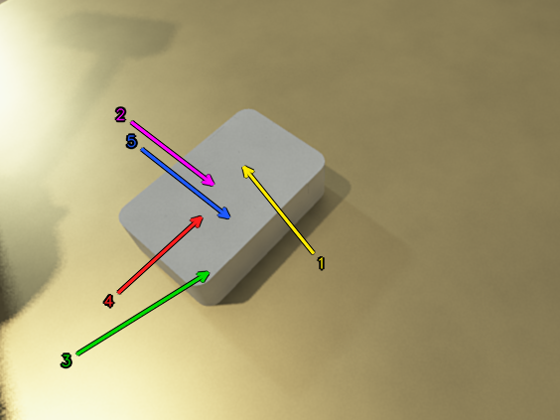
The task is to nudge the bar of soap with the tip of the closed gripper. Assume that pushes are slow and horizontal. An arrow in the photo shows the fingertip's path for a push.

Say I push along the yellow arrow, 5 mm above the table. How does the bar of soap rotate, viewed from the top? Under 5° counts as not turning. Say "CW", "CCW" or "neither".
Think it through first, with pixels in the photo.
The push goes from [312, 252] to [244, 167].
In the photo, it goes mostly up.
The center of mass is at [229, 201]. Projected to the push's height, it's at [232, 209].
The push's line passes right of the center of mass.
Pushing up, right of the center of mass, turns it counterclockwise.
Answer: CCW
